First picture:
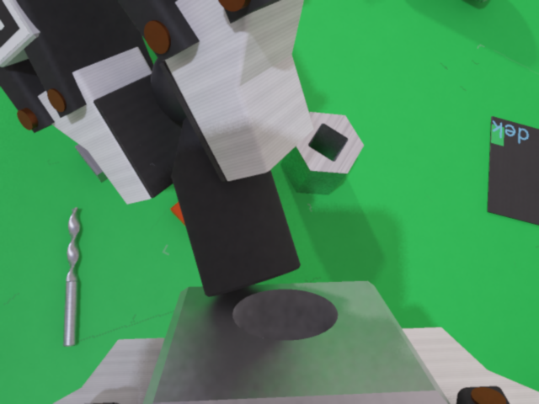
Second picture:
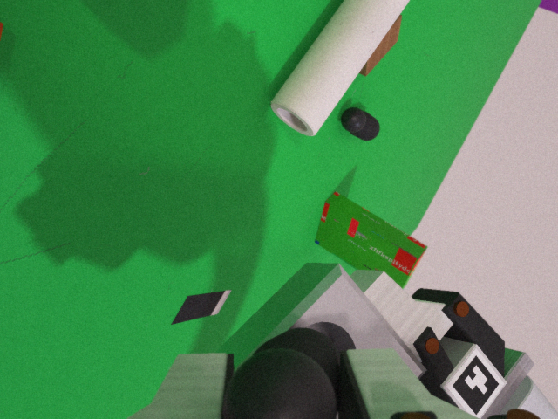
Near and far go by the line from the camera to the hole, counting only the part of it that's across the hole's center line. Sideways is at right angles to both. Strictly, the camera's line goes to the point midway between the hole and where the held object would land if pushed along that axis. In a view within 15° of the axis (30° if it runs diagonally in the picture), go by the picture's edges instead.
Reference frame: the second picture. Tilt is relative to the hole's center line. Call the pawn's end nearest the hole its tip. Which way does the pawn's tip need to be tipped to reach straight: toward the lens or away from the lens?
Toward the lens, by 25°.
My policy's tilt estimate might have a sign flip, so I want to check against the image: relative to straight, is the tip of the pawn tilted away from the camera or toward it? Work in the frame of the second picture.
The tip is tilted away from the camera.
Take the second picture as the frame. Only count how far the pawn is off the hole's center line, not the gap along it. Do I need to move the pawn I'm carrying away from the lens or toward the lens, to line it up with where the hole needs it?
I need to move it away from the lens.
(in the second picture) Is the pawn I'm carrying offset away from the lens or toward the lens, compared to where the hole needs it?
It's offset toward the lens.
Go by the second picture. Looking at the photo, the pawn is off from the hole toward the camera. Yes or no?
Yes
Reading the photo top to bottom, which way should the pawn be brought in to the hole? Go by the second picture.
Toward the top
